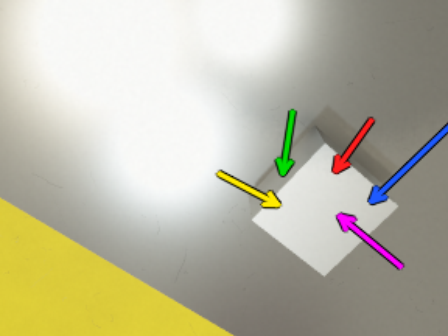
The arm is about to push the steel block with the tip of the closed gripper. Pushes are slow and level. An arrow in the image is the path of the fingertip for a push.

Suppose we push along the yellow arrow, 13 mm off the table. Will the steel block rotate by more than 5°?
Yes.
